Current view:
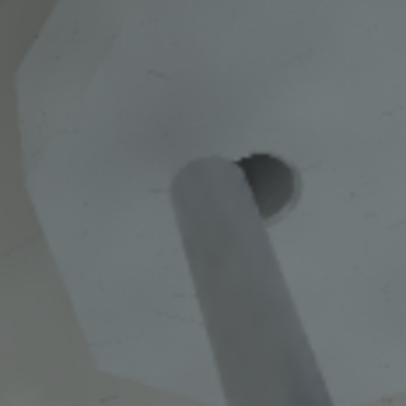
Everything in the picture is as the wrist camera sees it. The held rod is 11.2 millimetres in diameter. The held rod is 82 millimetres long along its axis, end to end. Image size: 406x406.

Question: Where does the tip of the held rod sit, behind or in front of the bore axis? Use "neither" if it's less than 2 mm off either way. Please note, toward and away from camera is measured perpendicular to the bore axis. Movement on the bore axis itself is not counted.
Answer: in front
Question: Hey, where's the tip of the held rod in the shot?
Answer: (208, 190)
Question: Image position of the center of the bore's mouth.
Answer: (256, 192)
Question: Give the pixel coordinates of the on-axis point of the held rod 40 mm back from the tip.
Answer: (273, 387)
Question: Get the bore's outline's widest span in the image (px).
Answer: 82 px
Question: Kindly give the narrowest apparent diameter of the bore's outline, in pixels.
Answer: 66 px
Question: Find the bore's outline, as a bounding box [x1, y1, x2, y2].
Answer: [215, 157, 295, 225]
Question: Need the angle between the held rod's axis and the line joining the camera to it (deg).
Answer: 36°
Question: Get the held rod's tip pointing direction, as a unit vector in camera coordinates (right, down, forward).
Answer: [-0.25, -0.58, 0.77]
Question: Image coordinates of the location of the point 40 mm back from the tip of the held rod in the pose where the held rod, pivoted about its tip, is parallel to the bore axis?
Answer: (273, 387)
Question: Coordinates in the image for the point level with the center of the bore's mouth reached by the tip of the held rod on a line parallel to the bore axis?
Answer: (196, 153)
